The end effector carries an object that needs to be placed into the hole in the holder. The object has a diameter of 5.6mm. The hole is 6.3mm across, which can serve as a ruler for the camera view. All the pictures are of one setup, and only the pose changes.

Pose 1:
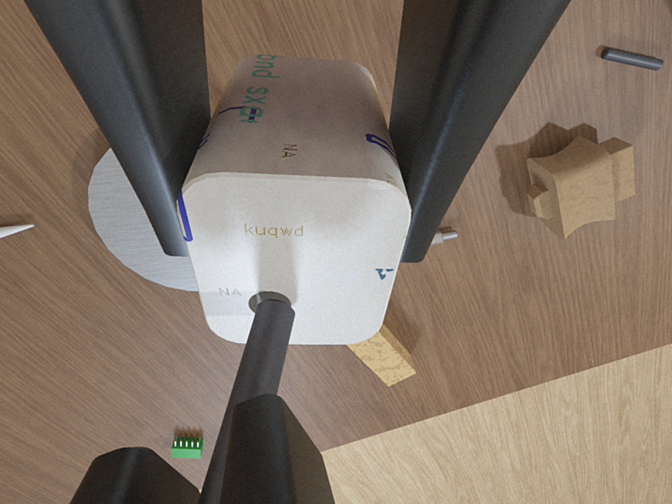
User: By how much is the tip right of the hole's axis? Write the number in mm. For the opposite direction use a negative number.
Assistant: 1.1
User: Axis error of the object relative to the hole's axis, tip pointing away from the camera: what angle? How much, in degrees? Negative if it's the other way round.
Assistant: -9.7
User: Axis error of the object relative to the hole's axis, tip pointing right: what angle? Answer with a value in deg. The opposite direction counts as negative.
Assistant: 8.7
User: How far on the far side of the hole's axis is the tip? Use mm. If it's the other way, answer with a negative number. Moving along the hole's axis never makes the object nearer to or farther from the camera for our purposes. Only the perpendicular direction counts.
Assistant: -0.5
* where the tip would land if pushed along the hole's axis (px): (277, 303)

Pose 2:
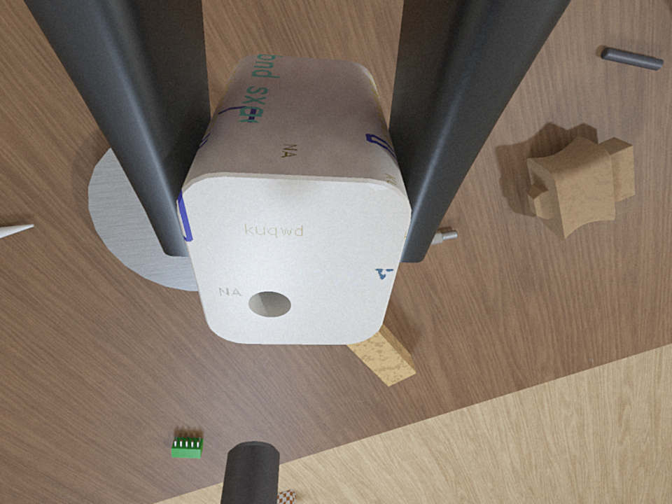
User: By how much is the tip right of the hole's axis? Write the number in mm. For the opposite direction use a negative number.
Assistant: 0.0
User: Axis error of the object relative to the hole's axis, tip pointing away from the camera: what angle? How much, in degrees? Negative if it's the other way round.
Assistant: 0.0
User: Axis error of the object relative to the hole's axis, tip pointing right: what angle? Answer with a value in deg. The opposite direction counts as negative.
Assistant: 0.0
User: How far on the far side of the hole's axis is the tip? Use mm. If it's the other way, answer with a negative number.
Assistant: 0.0
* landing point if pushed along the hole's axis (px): (269, 304)

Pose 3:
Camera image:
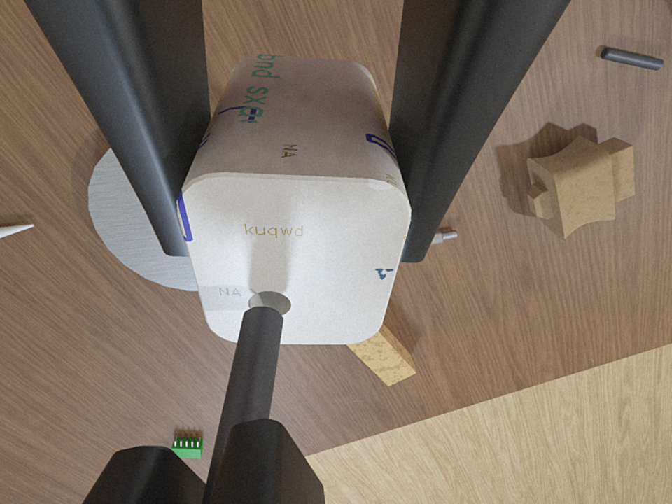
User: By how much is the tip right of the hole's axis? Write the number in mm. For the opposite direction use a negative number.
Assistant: -0.6
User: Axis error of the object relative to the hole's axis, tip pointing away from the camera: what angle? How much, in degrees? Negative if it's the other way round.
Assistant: -10.0
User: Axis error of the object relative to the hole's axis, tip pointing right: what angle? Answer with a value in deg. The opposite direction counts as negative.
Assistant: 3.5
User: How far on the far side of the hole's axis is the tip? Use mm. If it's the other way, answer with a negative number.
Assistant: -1.3
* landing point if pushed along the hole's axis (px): (266, 298)

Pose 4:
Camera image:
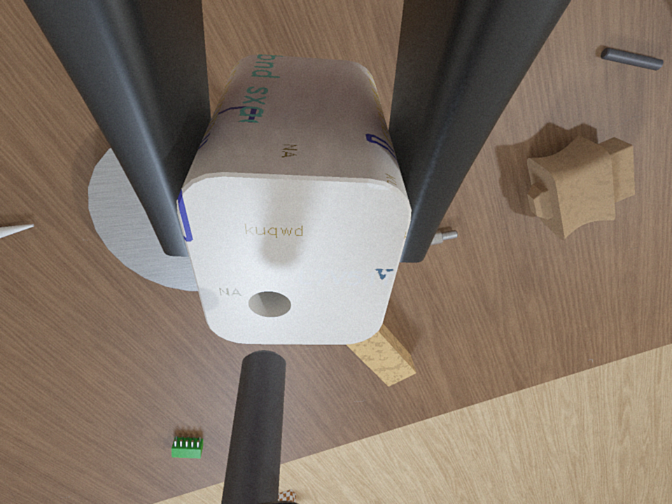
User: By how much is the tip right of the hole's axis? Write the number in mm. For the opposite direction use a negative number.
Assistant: 0.1
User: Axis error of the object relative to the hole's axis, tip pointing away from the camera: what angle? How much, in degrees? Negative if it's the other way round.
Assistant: -0.3
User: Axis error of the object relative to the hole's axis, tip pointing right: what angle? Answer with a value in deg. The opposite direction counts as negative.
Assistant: 0.0
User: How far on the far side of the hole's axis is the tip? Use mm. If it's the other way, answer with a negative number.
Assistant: -0.2
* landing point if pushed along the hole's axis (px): (270, 304)

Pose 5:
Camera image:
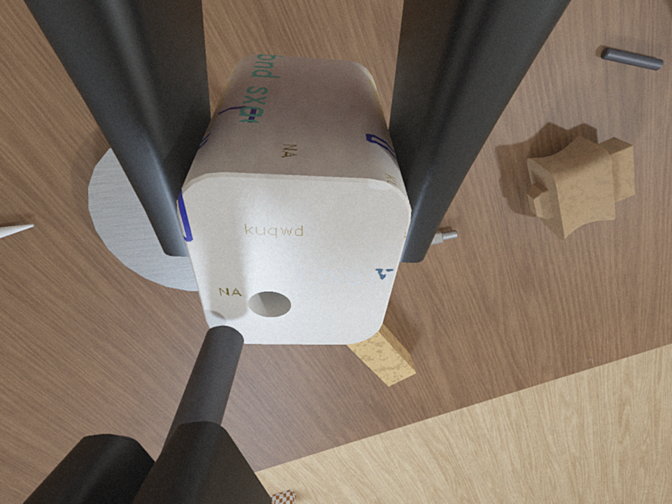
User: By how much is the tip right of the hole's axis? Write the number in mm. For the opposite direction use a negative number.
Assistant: -5.6
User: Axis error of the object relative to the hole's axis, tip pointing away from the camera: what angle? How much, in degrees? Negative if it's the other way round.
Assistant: 5.0
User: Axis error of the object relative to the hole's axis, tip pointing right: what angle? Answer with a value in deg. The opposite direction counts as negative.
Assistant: 5.6
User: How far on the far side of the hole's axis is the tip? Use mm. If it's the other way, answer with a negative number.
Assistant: 5.5
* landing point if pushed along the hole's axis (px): (228, 322)

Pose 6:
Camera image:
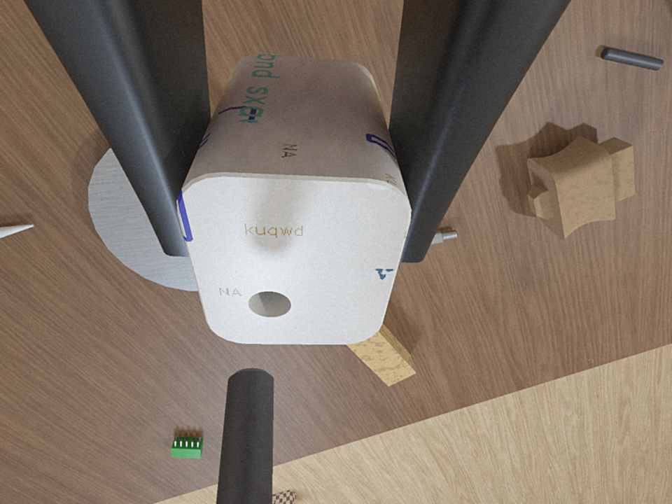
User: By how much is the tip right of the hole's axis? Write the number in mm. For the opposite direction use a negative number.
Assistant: -1.3
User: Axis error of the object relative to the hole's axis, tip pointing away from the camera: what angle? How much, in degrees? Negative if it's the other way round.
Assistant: -2.7
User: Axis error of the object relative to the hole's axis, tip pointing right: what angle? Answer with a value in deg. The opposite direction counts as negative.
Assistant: -3.8
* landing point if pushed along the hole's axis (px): (260, 304)
